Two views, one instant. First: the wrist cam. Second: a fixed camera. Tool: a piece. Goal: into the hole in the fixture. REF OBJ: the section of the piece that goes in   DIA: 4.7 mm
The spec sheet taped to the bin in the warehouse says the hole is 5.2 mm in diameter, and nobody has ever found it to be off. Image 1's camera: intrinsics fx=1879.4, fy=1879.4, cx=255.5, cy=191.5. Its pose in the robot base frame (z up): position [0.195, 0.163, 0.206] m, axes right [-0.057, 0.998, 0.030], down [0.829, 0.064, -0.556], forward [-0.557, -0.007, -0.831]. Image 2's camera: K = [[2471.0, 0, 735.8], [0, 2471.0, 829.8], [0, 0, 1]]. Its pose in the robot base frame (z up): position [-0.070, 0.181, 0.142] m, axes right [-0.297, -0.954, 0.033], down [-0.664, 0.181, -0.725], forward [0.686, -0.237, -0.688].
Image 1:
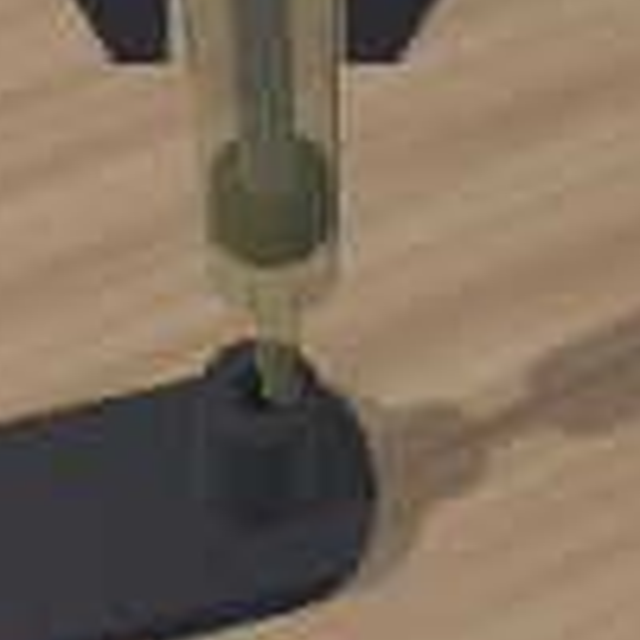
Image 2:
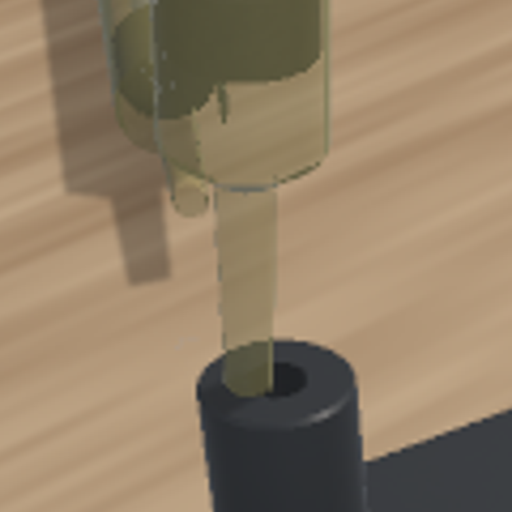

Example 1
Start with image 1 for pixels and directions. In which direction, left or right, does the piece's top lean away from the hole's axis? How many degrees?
4 deg left

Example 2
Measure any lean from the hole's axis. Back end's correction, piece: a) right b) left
a

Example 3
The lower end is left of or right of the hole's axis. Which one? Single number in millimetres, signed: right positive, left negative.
2.2

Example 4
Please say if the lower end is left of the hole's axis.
No

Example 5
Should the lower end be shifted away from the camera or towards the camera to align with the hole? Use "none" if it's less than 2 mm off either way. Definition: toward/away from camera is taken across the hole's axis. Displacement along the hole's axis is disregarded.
none

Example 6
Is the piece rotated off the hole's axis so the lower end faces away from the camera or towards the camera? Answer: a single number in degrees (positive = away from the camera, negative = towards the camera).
-4
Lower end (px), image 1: (280, 388)
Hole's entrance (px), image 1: (259, 389)
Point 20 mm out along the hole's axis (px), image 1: (266, 292)
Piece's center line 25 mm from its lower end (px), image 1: (273, 248)
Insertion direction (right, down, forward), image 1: [-0.03, 0.56, 0.83]
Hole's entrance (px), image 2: (276, 380)
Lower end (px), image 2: (248, 382)
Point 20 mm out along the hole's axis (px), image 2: (251, 153)
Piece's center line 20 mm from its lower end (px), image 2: (244, 162)
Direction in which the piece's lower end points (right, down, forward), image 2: [-0.12, 0.69, 0.71]
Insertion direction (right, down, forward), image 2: [-0.03, 0.73, 0.69]
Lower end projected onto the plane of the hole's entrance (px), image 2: (249, 385)
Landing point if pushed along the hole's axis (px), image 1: (280, 389)

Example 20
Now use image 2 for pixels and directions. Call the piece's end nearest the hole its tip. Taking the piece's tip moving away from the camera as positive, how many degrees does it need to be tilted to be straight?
-3°

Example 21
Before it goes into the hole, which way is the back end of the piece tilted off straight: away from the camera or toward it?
The back end is tilted 3° toward the camera.
